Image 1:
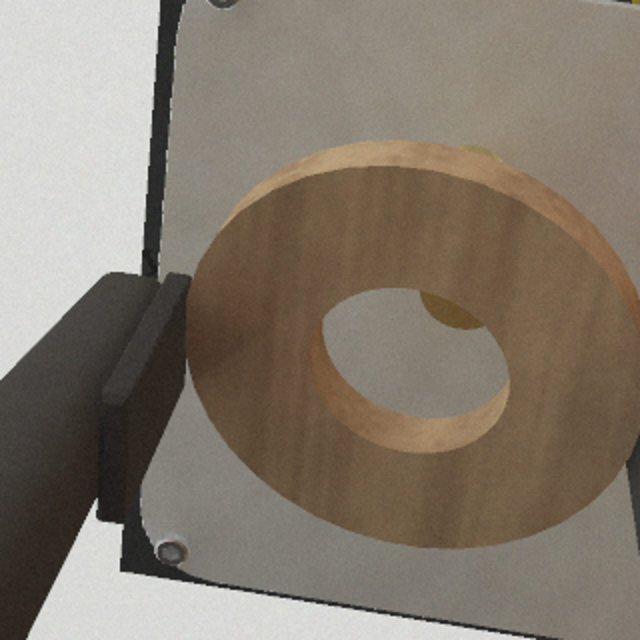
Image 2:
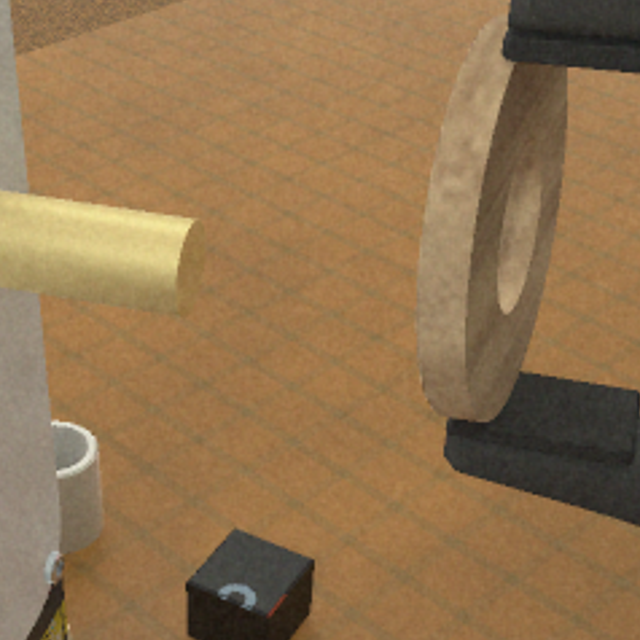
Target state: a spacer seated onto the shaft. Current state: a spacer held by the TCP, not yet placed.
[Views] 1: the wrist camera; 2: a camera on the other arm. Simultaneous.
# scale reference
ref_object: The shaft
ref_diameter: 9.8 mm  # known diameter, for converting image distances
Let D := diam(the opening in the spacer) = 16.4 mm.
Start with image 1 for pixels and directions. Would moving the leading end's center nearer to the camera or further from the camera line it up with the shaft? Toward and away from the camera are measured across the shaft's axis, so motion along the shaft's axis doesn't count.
further
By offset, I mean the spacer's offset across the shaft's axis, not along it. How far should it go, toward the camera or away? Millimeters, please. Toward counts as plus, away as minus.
-8.8 mm
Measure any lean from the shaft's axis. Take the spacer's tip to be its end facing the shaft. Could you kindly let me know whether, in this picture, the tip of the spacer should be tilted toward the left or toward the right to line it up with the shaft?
The tip should be tilted toward the left.
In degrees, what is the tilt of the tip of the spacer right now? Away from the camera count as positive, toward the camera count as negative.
-6.6°
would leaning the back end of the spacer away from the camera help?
no
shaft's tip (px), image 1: [465, 288]
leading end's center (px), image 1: [418, 340]
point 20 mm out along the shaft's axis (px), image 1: [461, 392]
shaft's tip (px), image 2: [191, 269]
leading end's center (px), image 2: [474, 223]
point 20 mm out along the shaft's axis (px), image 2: [387, 300]
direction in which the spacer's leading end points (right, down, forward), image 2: [-0.89, -0.19, 0.41]
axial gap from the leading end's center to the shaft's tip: 26.4 mm
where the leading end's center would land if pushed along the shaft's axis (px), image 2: [216, 187]
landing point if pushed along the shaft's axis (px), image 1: [431, 210]
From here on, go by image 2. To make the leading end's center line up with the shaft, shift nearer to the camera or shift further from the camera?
nearer
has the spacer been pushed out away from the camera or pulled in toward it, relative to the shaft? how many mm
pushed out away from the camera, 4.8 mm
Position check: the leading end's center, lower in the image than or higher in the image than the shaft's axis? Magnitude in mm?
higher, 8.4 mm
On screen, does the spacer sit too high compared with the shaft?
Yes
